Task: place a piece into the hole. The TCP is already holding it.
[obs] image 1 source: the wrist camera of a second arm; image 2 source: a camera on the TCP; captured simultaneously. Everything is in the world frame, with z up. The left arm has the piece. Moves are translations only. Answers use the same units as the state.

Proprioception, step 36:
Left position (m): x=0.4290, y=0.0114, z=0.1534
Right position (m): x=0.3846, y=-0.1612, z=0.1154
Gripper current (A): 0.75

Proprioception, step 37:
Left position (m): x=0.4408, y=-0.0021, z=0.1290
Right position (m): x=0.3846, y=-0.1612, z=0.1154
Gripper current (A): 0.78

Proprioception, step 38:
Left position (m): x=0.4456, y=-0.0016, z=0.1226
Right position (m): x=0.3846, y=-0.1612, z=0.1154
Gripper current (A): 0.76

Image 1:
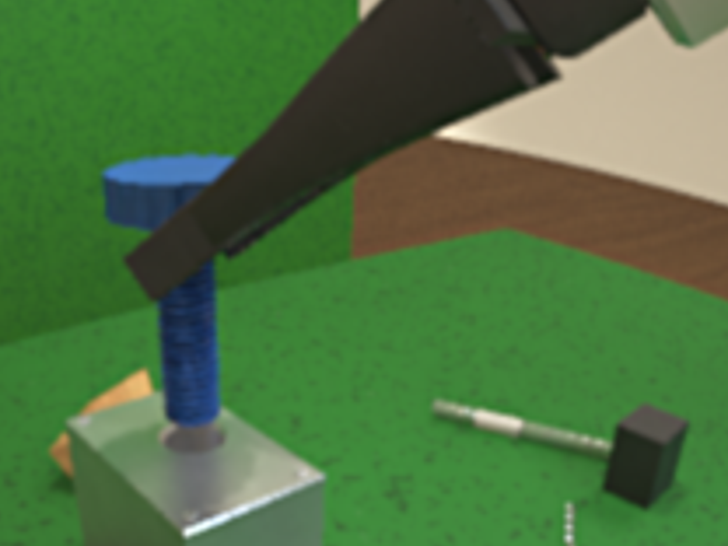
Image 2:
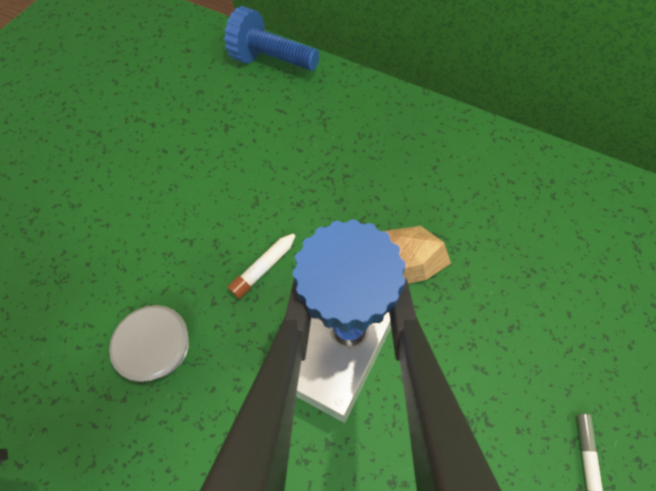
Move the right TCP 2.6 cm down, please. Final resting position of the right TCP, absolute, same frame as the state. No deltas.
x=0.3846, y=-0.1612, z=0.0894
